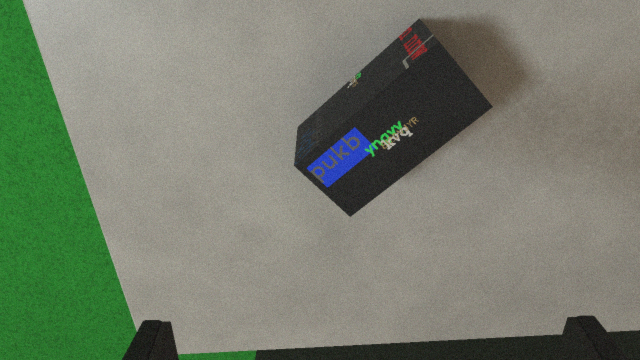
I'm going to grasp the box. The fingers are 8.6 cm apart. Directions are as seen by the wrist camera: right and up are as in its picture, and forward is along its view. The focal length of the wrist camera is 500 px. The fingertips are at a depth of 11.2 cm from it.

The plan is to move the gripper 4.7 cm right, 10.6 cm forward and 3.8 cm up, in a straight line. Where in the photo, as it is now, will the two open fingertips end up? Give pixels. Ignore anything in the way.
(354, 175) and (551, 172)

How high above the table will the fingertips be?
2.9 cm

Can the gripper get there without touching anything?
No
